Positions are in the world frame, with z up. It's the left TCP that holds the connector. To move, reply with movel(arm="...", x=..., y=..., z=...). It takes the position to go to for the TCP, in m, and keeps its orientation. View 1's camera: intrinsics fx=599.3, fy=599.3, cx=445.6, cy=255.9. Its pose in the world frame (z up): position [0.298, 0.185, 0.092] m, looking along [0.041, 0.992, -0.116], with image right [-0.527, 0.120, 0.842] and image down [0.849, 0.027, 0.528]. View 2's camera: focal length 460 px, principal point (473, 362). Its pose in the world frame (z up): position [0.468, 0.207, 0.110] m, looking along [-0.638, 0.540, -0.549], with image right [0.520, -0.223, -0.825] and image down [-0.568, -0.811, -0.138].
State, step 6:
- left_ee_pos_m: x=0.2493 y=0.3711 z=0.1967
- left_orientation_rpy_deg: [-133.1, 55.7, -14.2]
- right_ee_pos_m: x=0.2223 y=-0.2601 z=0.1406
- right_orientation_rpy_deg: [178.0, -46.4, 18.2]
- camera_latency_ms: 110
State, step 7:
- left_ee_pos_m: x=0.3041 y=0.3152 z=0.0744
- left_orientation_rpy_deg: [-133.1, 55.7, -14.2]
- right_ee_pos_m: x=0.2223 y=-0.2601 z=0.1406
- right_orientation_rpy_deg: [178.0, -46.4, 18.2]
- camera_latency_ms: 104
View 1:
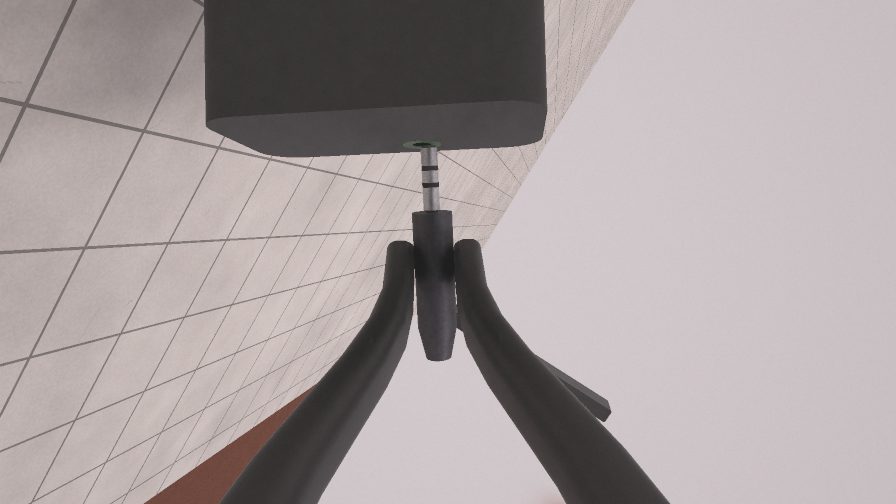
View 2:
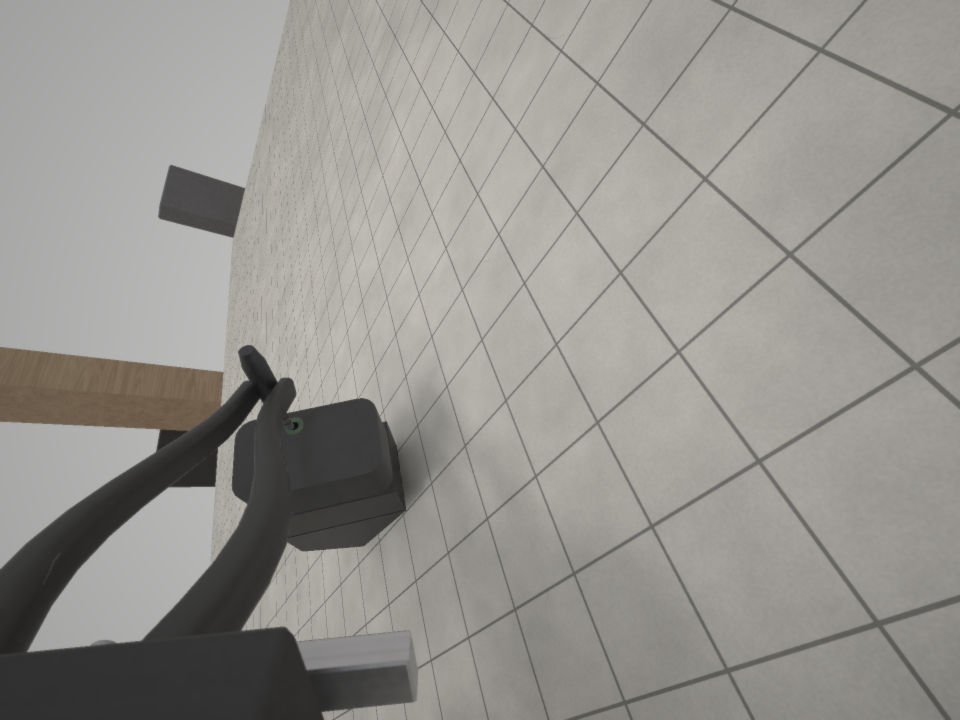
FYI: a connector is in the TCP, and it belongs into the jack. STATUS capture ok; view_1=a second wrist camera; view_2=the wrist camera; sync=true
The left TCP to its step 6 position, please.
movel(arm="left", x=0.2493, y=0.3711, z=0.1967)

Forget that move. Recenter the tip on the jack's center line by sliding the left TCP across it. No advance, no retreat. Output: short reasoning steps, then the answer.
Now at x=0.3041 y=0.3152 z=0.0744
Move by x=0.0009 y=0.0008 z=-0.0013
x: 0.3041 + 0.0009 = 0.3050
y: 0.3152 + 0.0008 = 0.3160
z: 0.0744 - 0.0013 = 0.0731
Answer: movel(arm="left", x=0.3050, y=0.3160, z=0.0731)
